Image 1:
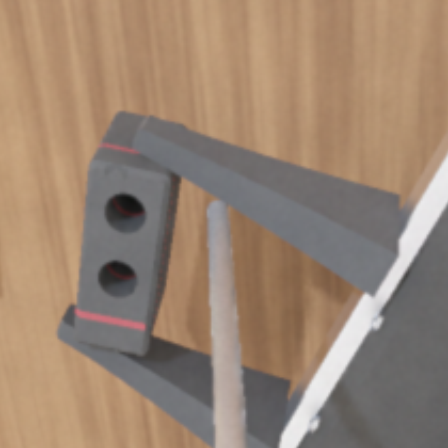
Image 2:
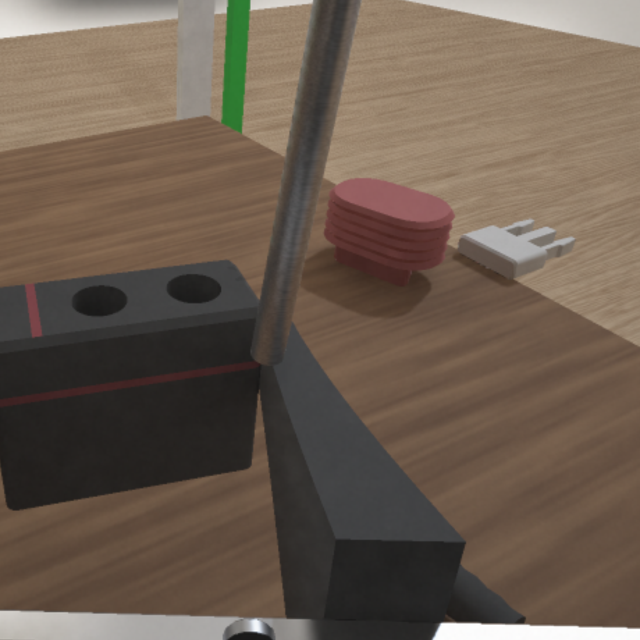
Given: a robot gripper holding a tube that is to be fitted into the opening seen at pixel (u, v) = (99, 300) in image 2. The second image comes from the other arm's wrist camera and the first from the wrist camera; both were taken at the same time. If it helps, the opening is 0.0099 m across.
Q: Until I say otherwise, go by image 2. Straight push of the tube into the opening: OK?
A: No. Tilt the tube's back end 3° left and 6° away from the camera, pivoting on its tip. Move the tube 27.6 mm left and 14.6 mm away from the camera. Then slide it straight in.
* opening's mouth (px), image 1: (117, 279)
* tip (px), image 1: (218, 211)
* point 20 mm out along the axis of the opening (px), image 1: (103, 316)
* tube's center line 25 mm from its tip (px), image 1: (220, 254)
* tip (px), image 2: (267, 353)
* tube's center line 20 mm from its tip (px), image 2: (288, 247)
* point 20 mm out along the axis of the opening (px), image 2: (93, 196)
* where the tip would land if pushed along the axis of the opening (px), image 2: (267, 356)
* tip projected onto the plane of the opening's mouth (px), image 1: (218, 210)

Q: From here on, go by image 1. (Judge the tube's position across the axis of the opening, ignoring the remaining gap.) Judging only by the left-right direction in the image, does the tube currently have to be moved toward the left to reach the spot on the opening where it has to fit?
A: Yes

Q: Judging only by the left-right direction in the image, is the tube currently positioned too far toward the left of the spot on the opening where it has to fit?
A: No
